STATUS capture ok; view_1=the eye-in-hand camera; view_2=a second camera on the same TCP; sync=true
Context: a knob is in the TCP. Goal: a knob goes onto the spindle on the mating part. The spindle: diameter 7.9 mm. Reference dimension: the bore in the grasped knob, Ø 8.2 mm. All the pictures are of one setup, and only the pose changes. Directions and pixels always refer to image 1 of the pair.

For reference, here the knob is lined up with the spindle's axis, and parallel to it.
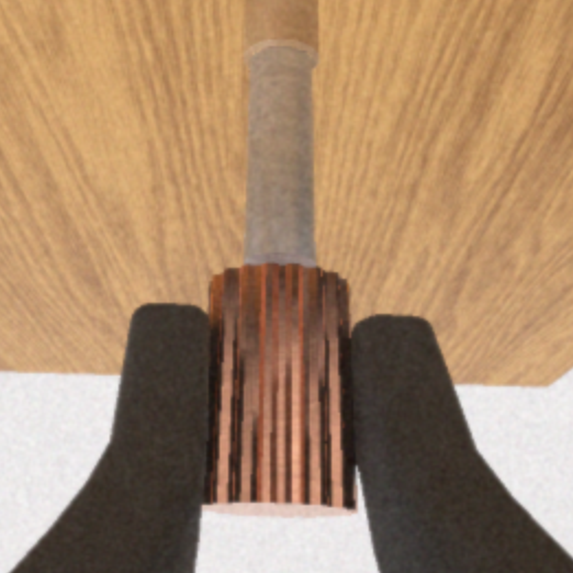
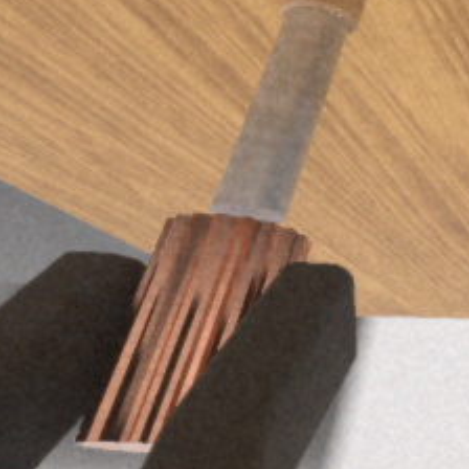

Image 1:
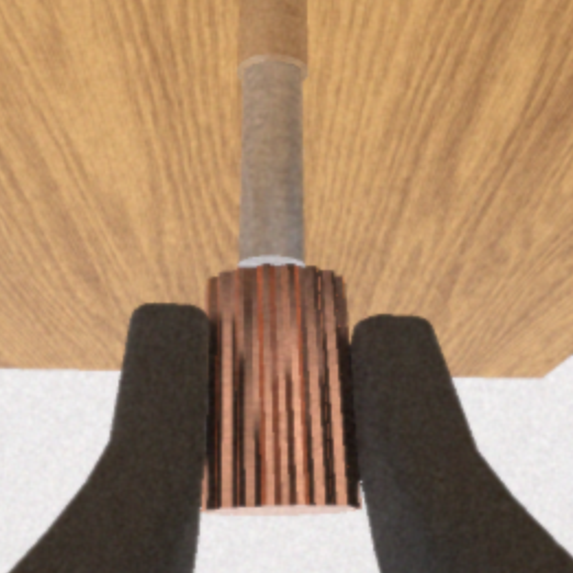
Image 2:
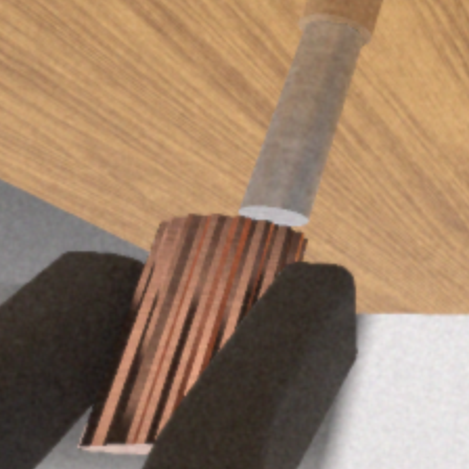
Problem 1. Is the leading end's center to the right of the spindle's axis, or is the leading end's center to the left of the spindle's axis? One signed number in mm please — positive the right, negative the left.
0.4
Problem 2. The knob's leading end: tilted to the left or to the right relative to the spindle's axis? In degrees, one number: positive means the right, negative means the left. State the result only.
-2.0
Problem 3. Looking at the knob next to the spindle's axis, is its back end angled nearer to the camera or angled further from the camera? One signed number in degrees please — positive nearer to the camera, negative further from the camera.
-0.9
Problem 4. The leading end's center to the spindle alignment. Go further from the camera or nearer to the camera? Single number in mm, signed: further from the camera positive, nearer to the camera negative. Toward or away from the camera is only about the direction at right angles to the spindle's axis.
7.1
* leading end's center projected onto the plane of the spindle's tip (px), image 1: [275, 246]

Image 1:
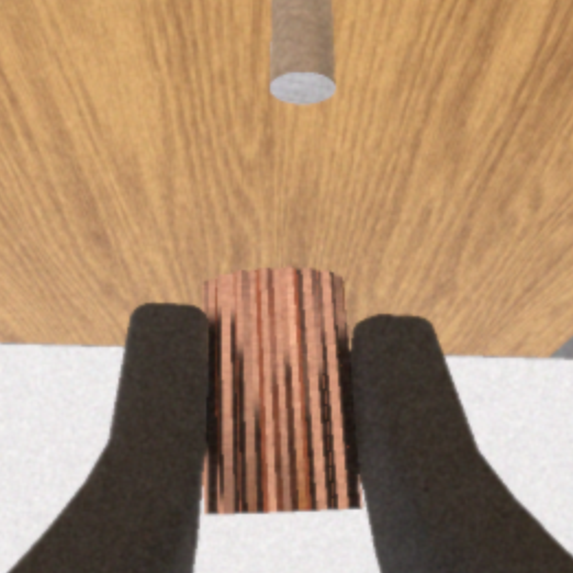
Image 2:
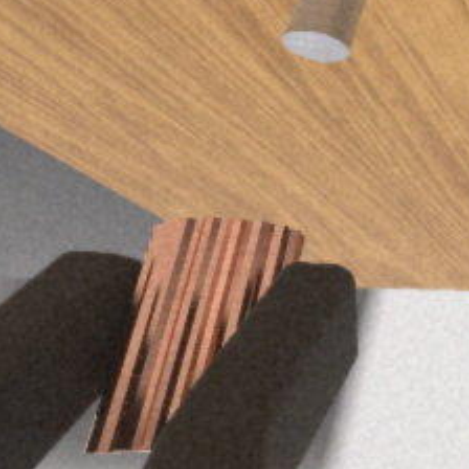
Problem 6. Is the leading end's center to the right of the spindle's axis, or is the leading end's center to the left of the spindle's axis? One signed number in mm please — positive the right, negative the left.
-3.2
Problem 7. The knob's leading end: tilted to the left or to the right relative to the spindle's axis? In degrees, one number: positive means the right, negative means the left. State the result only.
-3.4
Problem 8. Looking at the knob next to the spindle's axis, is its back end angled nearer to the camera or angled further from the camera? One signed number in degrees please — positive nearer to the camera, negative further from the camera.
-4.9
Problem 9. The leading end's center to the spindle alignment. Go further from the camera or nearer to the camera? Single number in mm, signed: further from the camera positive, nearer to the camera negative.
-2.1
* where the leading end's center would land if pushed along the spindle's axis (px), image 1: [275, 96]

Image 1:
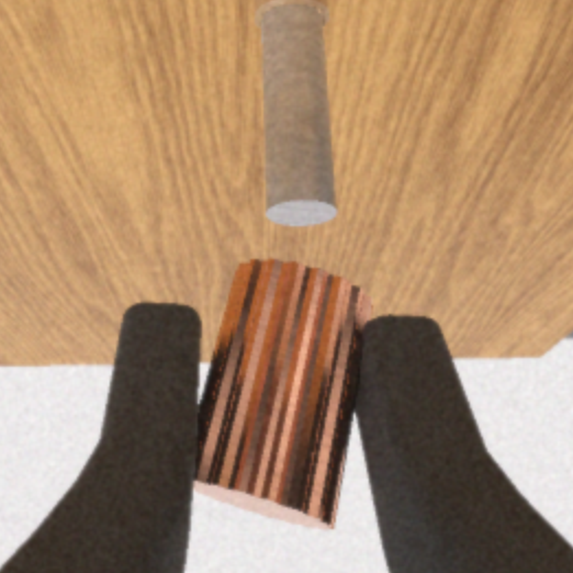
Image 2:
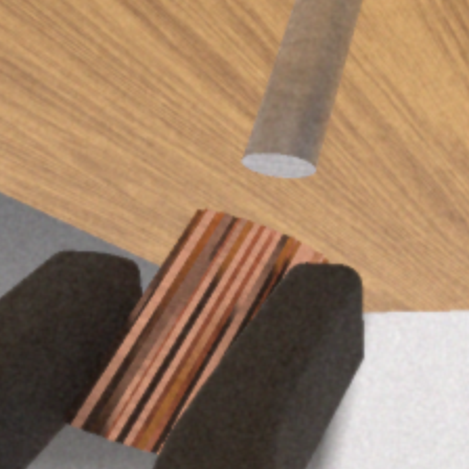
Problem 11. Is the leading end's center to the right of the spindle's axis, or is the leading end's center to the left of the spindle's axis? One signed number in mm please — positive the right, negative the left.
-0.1
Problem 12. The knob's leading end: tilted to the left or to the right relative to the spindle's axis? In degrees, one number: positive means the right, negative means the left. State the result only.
15.5
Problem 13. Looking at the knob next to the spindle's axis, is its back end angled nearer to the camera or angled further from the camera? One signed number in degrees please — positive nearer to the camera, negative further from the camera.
2.2
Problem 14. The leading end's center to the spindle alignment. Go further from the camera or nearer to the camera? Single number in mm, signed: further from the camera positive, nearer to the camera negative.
-1.4
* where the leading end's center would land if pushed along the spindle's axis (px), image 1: [300, 218]
